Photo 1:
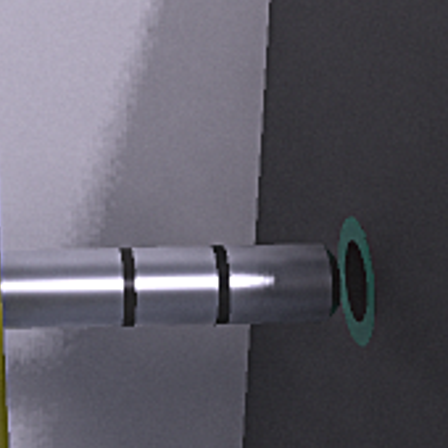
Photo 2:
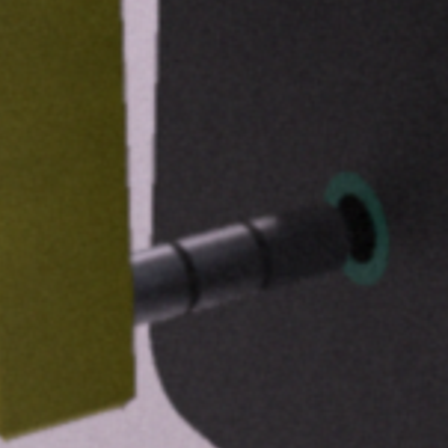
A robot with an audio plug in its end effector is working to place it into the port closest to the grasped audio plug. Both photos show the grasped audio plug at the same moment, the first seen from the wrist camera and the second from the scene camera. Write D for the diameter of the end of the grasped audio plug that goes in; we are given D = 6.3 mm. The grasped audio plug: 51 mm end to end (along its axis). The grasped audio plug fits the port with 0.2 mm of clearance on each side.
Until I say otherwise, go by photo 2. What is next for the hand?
It's lined up and straight, so guide it straight in.
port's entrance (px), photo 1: (356, 281)
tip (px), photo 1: (334, 282)
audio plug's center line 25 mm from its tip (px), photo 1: (27, 289)
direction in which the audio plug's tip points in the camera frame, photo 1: [1.00, -0.02, 0.01]
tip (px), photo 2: (339, 232)
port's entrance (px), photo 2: (356, 228)
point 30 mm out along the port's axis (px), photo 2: (67, 302)
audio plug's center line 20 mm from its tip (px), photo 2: (146, 286)
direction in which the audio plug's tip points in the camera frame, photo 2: [0.87, -0.25, 0.43]
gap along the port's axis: 2 mm
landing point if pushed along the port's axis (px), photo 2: (356, 228)
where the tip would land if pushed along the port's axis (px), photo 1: (356, 281)
